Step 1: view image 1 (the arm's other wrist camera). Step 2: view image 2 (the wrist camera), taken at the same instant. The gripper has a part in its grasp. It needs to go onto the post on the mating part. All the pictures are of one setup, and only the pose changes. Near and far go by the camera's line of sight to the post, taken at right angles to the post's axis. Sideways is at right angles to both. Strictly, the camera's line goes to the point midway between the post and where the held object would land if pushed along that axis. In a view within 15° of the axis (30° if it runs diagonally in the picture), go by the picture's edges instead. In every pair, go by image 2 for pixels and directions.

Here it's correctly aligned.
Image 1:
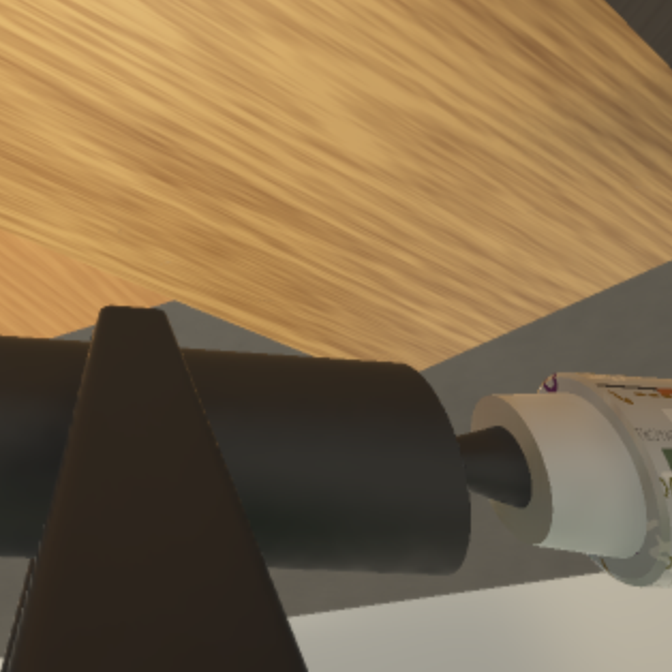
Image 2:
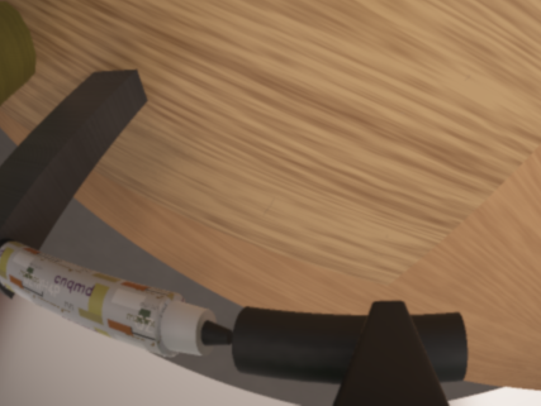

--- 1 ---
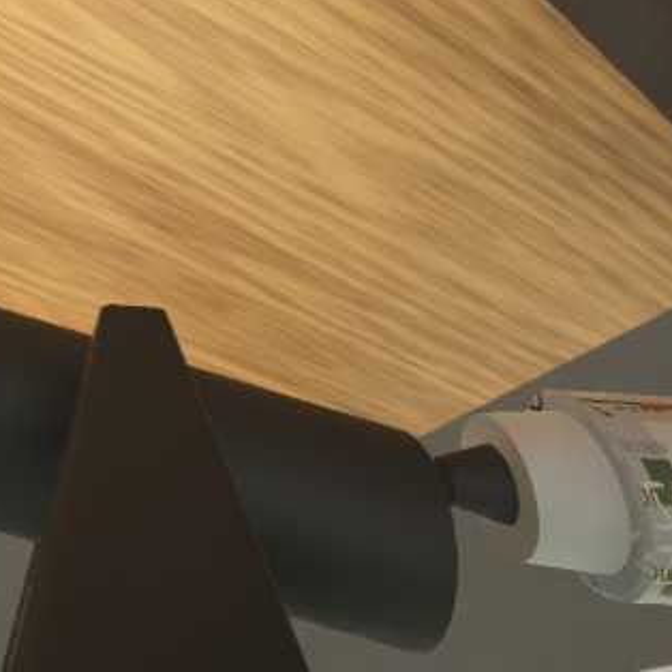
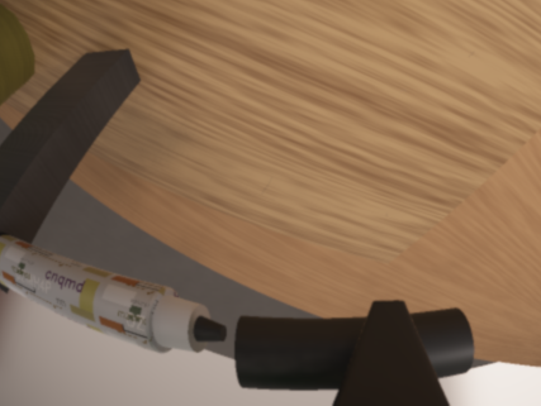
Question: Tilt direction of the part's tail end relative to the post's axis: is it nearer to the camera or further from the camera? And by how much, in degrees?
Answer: Further, 10°

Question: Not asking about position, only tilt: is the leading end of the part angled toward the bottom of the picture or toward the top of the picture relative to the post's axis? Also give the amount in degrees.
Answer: Down, 5°

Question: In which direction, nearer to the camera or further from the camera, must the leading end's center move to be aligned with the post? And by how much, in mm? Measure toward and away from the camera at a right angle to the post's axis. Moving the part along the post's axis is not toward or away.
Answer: Further, 3 mm

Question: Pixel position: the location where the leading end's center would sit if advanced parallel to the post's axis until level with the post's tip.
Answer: (218, 347)
